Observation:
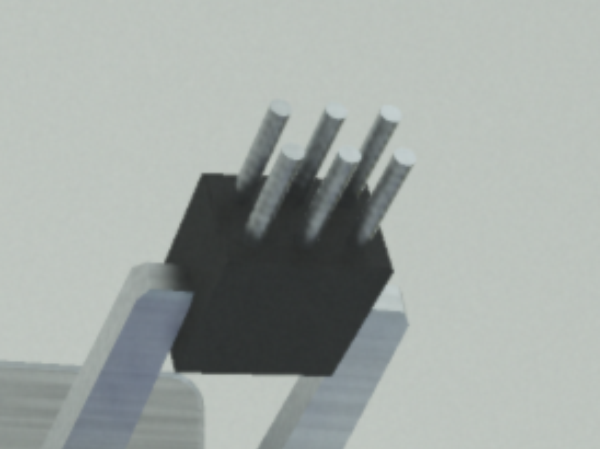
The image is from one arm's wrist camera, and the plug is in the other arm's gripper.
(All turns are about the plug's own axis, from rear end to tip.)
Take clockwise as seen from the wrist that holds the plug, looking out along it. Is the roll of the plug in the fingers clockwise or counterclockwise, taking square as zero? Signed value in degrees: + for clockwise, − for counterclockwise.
4
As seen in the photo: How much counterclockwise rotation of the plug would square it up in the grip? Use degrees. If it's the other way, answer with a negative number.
-4
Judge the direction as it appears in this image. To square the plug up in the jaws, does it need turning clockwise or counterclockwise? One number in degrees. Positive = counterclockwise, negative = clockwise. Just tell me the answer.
-4
